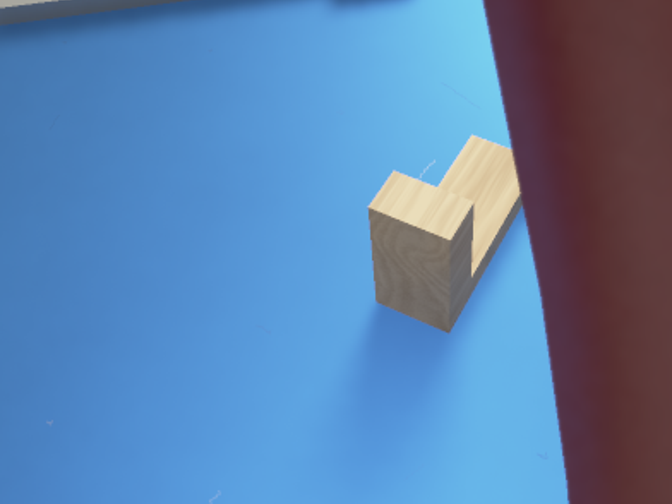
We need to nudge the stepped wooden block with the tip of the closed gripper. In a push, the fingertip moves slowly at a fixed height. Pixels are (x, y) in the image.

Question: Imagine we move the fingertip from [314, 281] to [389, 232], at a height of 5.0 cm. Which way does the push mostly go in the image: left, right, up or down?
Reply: right

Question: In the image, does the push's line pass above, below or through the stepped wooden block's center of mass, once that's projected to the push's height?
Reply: Through it

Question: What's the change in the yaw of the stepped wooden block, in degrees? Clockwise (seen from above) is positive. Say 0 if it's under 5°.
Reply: 0
